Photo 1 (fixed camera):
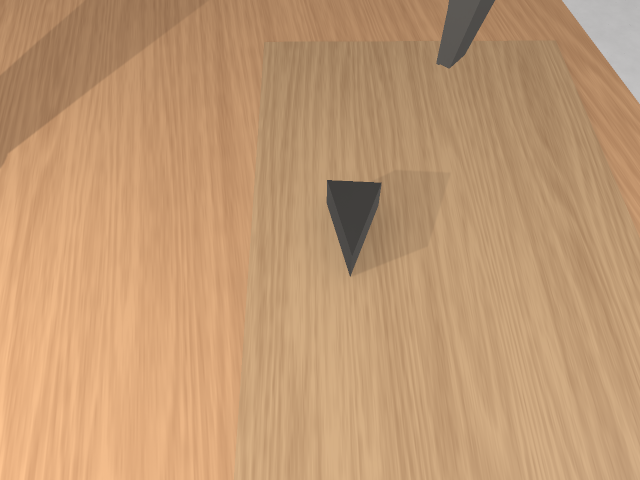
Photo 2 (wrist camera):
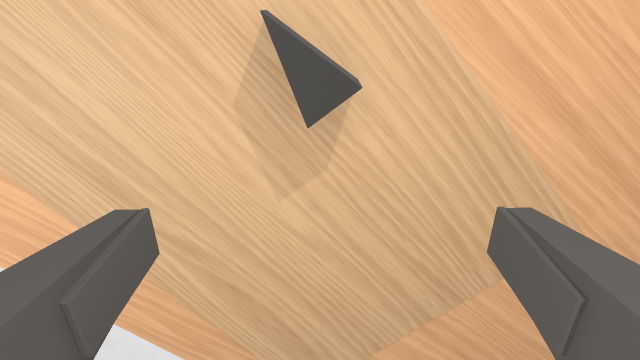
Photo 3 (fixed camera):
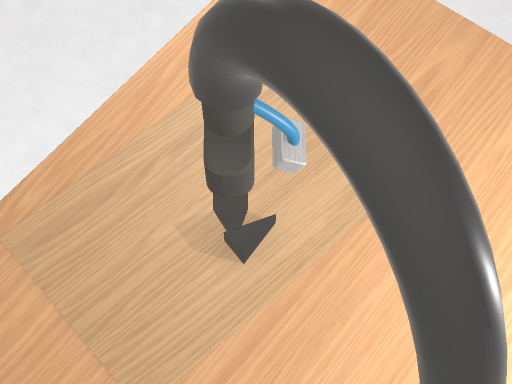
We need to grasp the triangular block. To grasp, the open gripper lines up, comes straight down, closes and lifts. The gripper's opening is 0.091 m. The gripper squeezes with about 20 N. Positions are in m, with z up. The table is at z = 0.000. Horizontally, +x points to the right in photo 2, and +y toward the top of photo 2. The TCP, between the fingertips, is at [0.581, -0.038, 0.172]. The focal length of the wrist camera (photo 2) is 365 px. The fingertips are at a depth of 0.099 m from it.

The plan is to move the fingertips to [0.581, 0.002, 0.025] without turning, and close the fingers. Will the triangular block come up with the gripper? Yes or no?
Yes

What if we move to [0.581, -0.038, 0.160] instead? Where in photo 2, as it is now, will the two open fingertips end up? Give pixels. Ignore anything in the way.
[172, 208] and [473, 207]

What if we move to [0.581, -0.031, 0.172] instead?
[150, 210] and [495, 209]

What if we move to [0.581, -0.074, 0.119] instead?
[220, 234] and [424, 233]

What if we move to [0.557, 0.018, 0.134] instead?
[92, 6] and [393, 4]

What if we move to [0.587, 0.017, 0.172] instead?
[132, 9] and [571, 6]

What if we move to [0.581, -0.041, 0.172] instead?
[157, 241] and [488, 240]

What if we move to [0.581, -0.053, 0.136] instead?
[202, 213] and [442, 212]

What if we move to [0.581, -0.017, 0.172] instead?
[139, 160] and [507, 158]
